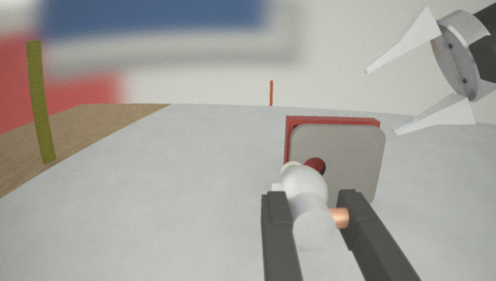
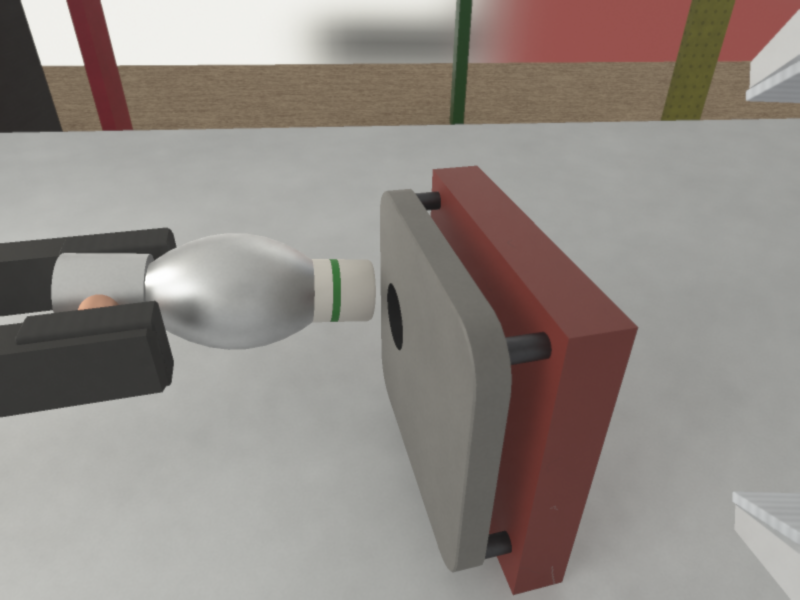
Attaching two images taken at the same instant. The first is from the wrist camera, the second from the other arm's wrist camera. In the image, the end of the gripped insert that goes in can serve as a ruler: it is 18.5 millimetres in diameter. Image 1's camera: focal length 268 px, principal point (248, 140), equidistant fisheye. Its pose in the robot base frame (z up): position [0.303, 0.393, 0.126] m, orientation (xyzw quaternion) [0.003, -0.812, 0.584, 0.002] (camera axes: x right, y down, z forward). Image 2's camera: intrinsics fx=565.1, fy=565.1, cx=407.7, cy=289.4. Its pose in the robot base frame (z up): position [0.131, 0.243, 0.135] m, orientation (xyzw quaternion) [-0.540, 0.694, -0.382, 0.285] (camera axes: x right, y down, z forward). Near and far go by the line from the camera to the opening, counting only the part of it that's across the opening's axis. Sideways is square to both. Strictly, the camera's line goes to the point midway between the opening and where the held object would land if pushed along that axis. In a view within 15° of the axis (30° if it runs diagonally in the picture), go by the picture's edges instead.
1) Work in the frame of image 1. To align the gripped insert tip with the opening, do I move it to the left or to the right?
Right
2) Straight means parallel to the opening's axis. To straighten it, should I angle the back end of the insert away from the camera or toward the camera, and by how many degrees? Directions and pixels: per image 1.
Away from the camera, 7 degrees
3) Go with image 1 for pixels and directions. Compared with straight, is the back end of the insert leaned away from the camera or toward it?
Toward the camera
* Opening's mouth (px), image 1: (314, 168)
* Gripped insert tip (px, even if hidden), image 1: (292, 173)
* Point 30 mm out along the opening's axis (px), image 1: (324, 187)
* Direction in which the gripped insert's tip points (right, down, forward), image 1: [0.03, -0.20, 0.98]
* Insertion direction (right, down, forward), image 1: [0.00, -0.32, 0.95]
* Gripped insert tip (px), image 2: (369, 290)
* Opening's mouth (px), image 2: (394, 316)
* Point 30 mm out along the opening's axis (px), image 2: (283, 332)
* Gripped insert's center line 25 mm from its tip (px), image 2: (284, 291)
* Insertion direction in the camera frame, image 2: [0.97, -0.13, 0.22]
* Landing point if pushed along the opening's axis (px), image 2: (381, 288)
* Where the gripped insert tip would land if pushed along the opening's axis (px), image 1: (291, 170)
